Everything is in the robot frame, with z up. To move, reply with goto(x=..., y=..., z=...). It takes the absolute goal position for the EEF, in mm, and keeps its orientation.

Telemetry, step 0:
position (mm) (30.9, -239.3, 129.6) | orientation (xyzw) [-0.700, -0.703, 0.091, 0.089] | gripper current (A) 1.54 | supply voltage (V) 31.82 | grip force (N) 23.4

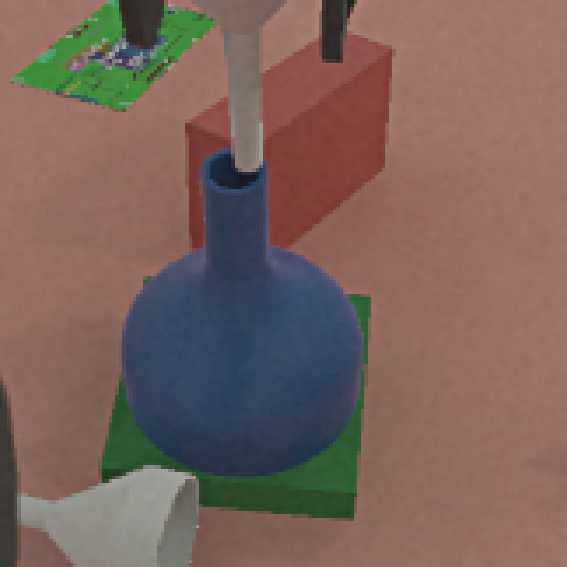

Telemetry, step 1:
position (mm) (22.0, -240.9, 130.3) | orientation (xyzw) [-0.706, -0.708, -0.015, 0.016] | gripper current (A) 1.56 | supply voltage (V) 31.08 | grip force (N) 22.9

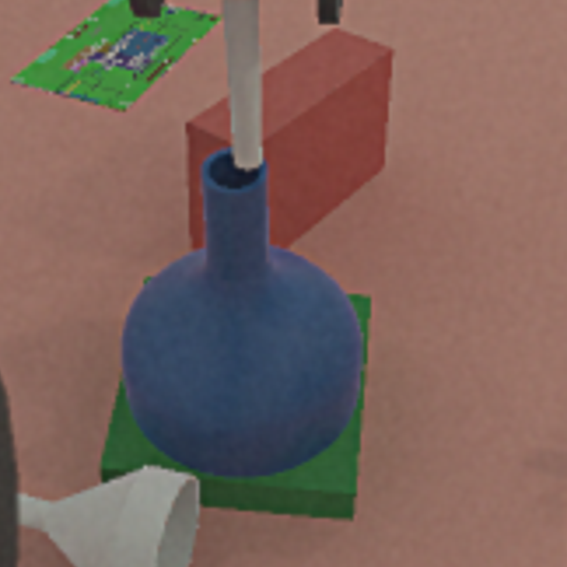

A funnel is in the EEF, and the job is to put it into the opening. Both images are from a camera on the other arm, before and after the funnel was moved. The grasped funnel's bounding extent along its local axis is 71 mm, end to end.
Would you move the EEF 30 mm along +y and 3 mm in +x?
goto(x=25.0, y=-210.9, z=130.3)
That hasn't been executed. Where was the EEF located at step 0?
(30.9, -239.3, 129.6)
